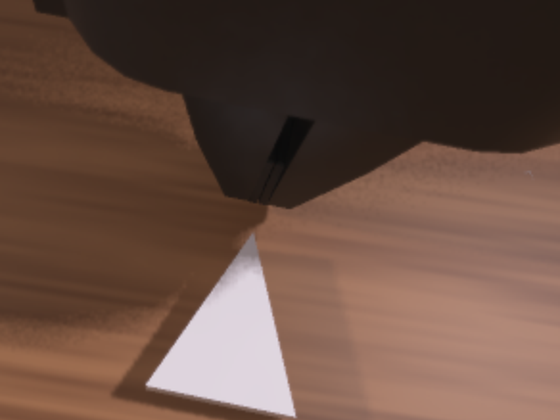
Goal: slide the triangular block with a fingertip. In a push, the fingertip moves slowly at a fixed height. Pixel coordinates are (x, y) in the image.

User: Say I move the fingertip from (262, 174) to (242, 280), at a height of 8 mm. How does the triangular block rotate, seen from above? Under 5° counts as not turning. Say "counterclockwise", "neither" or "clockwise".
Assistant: neither
